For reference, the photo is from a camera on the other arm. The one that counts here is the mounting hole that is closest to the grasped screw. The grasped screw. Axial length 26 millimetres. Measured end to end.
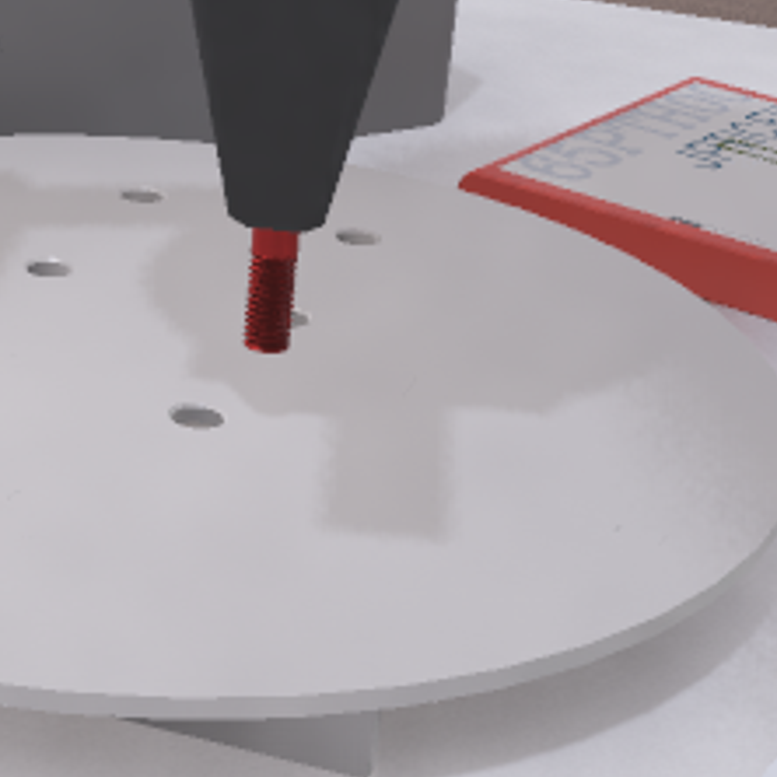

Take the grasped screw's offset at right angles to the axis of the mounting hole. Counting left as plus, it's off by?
-7.9 mm
